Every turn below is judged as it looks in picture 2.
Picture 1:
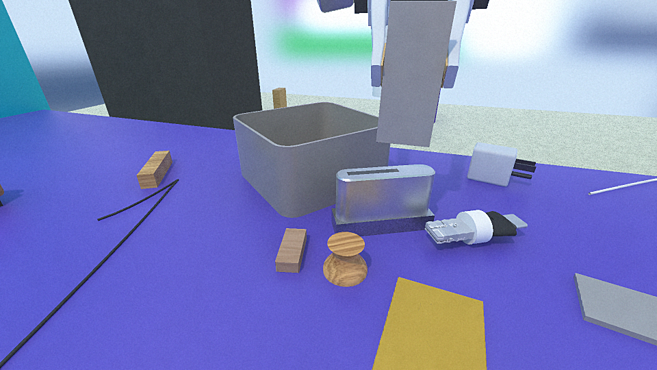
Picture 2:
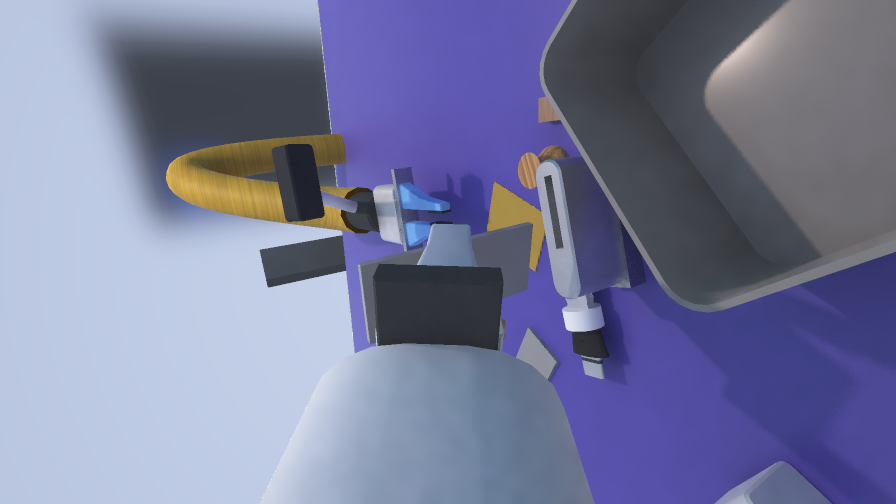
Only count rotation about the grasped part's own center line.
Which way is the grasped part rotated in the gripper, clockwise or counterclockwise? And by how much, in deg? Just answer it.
0 deg
